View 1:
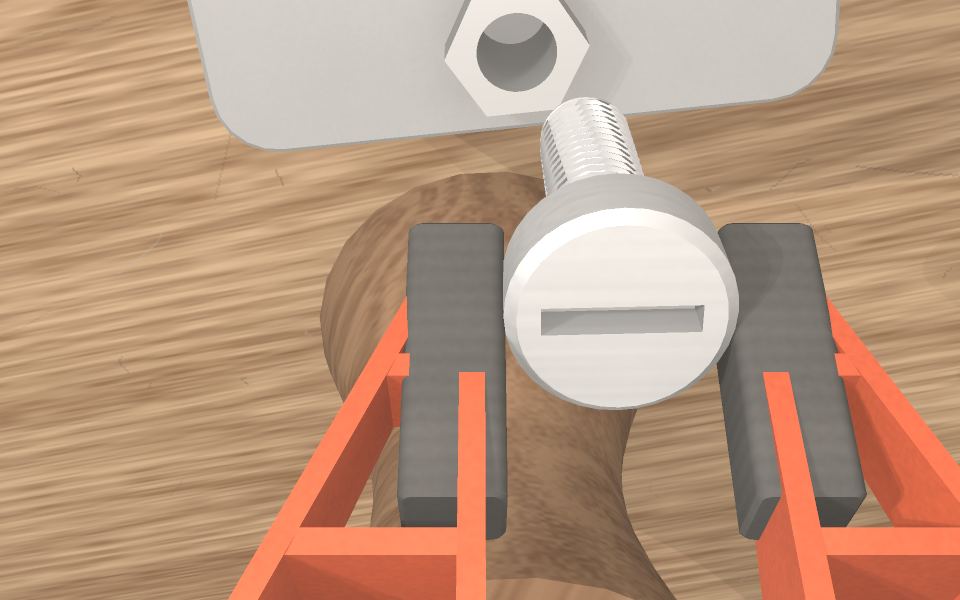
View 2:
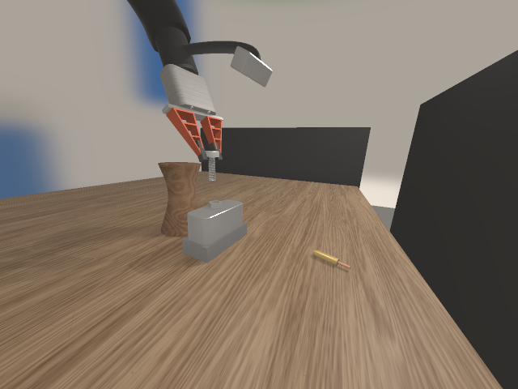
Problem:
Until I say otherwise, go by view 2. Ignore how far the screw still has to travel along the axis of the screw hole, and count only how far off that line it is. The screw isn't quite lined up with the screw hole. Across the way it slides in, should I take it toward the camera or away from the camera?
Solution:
away

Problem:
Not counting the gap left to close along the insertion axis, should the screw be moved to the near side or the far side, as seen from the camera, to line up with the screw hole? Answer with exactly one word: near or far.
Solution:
far

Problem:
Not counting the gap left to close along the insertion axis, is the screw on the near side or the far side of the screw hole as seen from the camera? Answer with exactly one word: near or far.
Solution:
near

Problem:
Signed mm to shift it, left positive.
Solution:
-5 mm

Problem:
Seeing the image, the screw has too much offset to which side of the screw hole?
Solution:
The left
